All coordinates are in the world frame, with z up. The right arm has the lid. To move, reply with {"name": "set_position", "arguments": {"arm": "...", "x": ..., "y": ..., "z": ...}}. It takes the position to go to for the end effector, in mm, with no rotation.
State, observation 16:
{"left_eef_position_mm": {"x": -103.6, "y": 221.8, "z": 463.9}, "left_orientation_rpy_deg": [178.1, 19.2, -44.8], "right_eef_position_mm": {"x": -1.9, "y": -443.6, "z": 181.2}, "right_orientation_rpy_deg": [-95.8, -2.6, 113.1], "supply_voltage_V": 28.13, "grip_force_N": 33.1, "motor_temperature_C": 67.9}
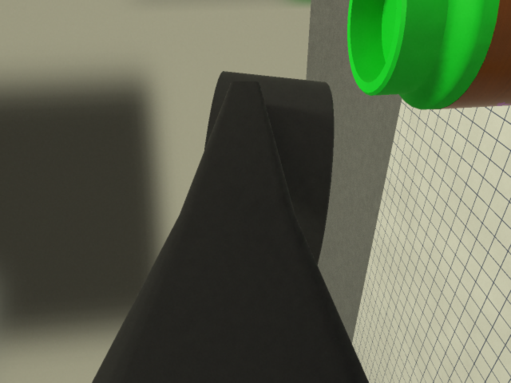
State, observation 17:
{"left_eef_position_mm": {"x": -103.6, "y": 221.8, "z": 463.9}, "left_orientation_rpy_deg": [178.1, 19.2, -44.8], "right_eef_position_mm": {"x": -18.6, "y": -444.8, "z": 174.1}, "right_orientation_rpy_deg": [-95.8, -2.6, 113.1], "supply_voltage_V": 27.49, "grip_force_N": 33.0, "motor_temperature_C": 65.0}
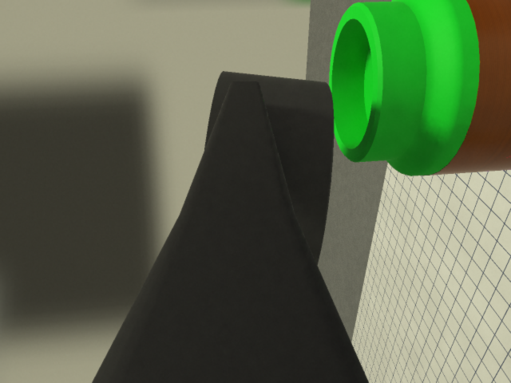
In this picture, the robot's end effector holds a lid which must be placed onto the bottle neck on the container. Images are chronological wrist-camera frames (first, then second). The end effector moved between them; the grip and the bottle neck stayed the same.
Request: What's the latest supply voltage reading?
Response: 27.49 V

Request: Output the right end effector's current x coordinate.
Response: -18.6

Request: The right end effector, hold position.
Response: {"name": "set_position", "arguments": {"arm": "right", "x": -18.6, "y": -444.8, "z": 174.1}}
